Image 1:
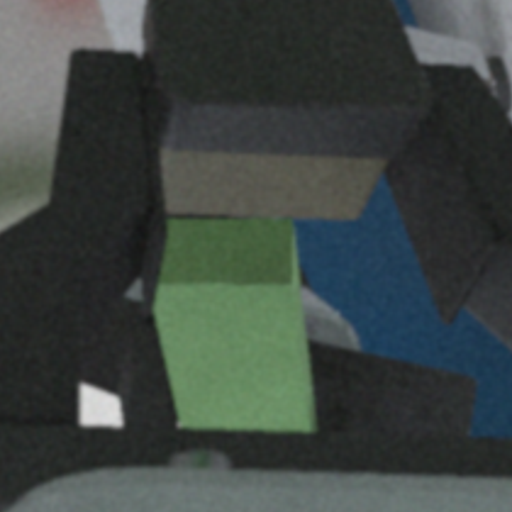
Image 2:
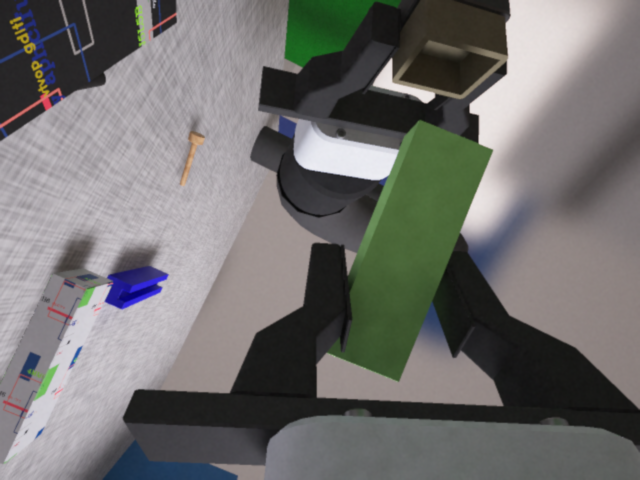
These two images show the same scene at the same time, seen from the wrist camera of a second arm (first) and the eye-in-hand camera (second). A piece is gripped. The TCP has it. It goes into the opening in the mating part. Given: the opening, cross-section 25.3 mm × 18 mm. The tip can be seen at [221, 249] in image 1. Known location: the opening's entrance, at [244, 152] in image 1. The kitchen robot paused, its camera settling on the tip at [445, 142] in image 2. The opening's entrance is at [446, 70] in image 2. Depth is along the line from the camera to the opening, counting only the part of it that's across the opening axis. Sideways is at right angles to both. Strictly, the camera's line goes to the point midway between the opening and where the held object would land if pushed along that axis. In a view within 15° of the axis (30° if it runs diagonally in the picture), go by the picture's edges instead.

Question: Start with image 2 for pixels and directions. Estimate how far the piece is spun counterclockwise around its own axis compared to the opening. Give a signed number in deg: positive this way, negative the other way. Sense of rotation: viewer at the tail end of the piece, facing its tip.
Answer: 11.6
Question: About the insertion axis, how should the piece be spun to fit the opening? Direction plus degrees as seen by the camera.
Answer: CW 11.6°
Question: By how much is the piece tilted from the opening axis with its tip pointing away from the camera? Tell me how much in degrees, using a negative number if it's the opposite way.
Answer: -3.8
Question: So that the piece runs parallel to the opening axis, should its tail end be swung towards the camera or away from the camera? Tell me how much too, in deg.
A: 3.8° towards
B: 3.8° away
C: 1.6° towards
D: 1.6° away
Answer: A
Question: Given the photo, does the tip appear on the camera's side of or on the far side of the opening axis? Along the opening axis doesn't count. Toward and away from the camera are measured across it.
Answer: Camera's side
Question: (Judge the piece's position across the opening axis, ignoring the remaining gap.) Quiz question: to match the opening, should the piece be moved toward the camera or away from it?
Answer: Away from it
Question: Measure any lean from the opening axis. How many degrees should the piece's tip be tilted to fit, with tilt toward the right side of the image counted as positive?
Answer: -22.1°
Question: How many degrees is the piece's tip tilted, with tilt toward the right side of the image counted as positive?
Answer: 22.1°
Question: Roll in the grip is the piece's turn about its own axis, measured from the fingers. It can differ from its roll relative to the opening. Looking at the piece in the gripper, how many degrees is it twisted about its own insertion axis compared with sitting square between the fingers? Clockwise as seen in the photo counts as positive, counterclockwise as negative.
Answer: -1.9°
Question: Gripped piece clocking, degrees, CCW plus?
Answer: +1.9°
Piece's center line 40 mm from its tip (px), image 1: [248, 408]
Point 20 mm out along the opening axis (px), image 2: [448, 125]
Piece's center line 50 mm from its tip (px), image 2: [385, 291]
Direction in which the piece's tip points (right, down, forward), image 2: [0.37, -0.93, -0.01]
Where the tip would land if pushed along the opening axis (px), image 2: [443, 68]
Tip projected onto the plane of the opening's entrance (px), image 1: [254, 150]
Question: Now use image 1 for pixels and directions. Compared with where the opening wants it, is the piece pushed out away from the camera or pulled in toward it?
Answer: Pushed out
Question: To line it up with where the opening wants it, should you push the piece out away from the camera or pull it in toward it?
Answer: Pull in
